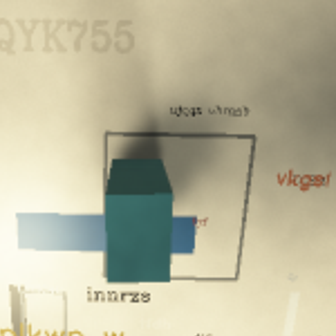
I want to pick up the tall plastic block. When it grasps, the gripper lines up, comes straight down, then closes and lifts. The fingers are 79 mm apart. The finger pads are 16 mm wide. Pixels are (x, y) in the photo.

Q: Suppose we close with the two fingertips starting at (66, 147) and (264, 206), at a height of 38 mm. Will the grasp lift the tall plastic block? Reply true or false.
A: true
